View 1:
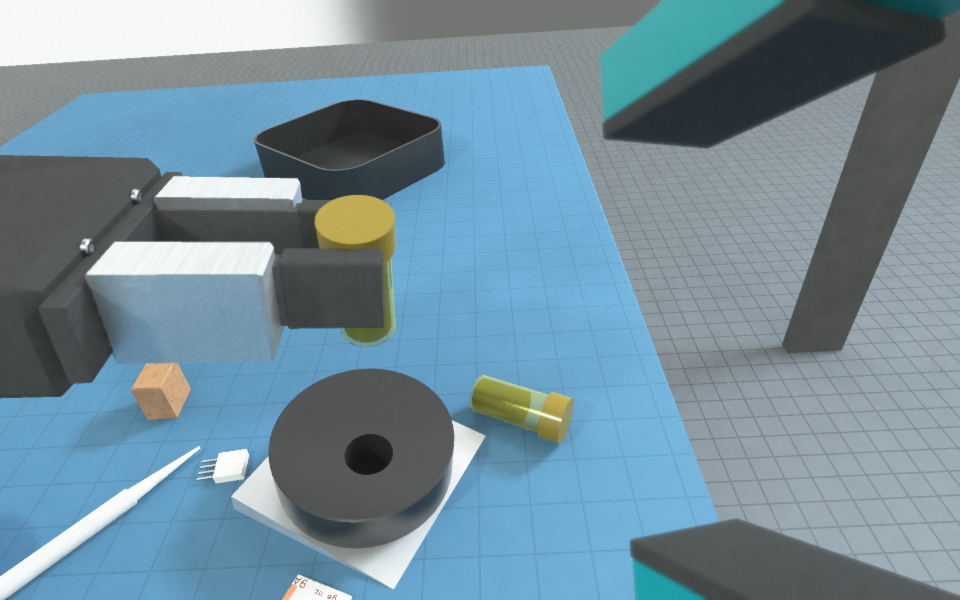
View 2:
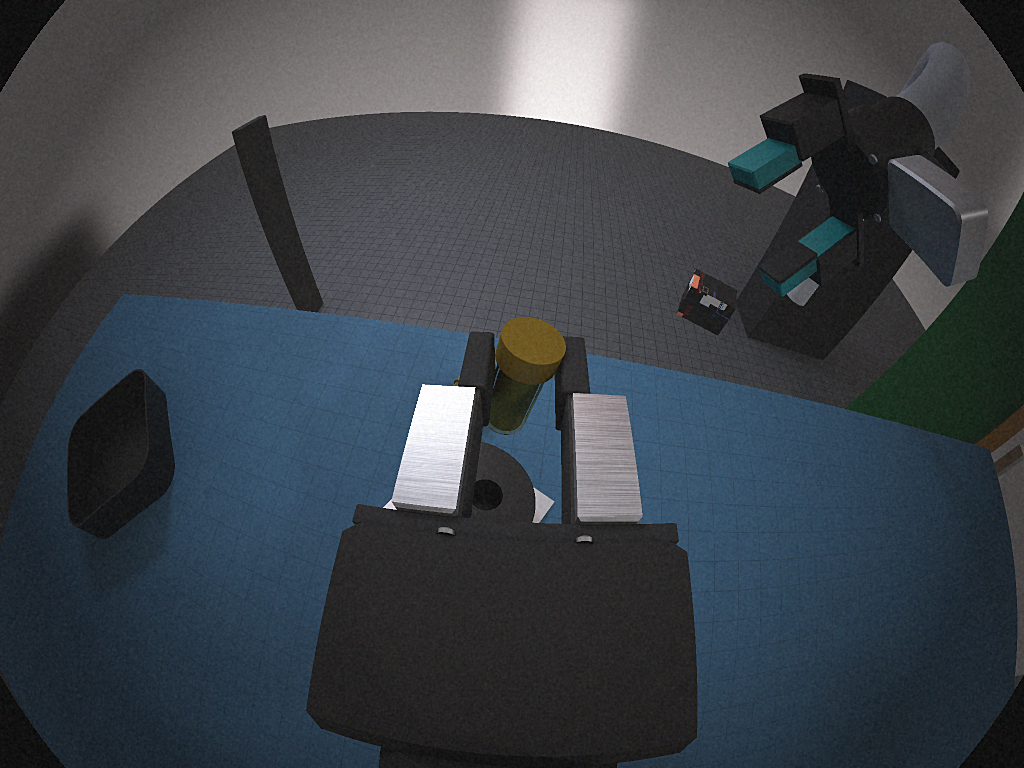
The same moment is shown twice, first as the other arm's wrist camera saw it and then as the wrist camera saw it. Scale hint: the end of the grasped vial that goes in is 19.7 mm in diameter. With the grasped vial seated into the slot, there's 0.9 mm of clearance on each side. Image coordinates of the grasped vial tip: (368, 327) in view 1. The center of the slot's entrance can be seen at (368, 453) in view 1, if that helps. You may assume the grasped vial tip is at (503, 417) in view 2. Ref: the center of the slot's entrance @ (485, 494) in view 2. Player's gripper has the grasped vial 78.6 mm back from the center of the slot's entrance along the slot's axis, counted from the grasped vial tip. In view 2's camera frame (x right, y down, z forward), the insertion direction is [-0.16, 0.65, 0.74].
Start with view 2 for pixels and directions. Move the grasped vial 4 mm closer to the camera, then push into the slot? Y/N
No. Tilt the grasped vial's rear end 5° left, pivoting on its tip. Then make that move, and slide it straight in.
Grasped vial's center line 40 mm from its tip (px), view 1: (358, 243)
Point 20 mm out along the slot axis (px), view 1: (366, 426)
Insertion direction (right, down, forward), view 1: [-0.07, 0.75, 0.66]
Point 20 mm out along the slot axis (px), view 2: (489, 481)
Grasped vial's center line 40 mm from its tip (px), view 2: (526, 357)
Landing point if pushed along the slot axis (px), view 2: (486, 489)
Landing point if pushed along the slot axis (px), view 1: (377, 453)
